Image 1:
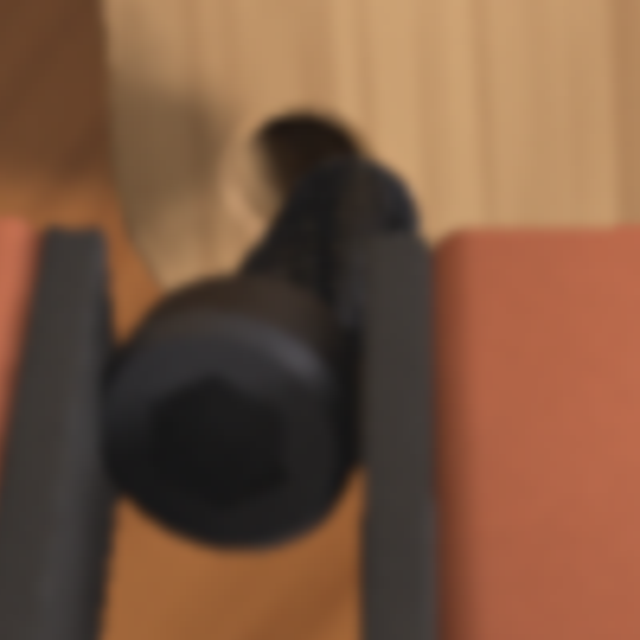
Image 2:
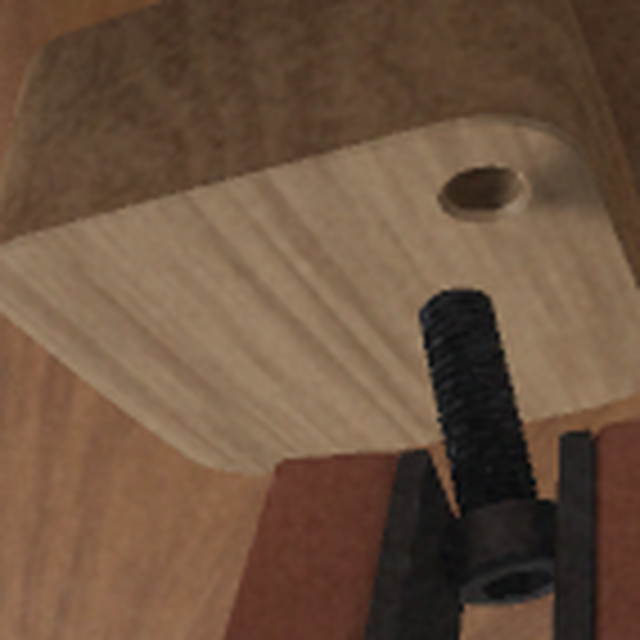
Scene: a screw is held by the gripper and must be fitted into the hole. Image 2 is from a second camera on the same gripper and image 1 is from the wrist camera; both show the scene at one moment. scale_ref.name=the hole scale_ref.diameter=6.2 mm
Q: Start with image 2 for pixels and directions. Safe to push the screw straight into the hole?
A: Not yet. Tilt the screw's tail end 6 degrees left and 3 degrees away from the camera, pivoting on its leading end. Move the screw 3 mm right and 2 mm towards the camera. Then slide it straight in.
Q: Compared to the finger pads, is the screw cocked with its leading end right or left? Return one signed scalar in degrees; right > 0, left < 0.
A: -11
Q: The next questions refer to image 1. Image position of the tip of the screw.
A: [356, 216]
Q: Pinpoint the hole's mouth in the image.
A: [299, 178]
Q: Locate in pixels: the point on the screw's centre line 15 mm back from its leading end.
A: [273, 352]
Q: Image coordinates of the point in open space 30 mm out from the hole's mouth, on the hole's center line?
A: [194, 435]
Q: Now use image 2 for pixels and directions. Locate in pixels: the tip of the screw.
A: [455, 308]
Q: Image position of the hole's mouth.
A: [485, 195]
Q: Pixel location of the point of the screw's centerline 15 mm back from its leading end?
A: [493, 482]
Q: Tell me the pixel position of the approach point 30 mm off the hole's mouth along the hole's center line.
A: [528, 555]
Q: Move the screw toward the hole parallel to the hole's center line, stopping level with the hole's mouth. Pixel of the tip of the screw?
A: [447, 213]
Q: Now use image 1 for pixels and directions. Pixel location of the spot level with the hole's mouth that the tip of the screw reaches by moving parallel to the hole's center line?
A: [374, 156]
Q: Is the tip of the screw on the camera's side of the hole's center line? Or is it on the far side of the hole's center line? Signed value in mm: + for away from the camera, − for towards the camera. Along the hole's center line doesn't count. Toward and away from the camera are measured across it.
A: -2
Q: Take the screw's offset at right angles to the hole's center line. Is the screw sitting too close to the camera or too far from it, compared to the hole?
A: Too close
